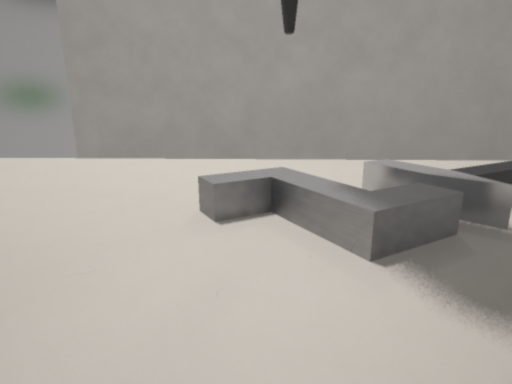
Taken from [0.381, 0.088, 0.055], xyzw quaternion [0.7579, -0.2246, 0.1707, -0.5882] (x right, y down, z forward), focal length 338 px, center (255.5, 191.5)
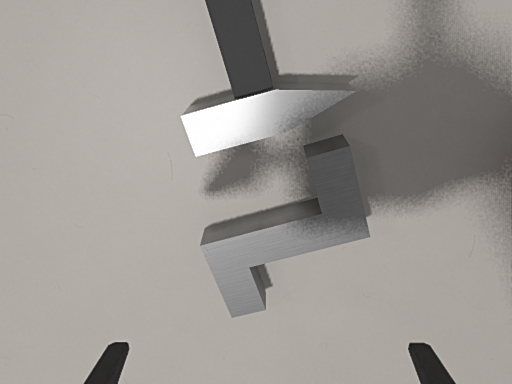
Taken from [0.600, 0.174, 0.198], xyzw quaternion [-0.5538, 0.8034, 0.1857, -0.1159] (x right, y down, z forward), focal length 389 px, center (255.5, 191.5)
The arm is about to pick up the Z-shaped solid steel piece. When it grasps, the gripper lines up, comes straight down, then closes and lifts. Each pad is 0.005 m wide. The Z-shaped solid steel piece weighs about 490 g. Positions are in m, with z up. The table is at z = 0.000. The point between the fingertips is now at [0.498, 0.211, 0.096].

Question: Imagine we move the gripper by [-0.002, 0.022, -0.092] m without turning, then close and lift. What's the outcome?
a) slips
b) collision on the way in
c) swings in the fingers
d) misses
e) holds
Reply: b
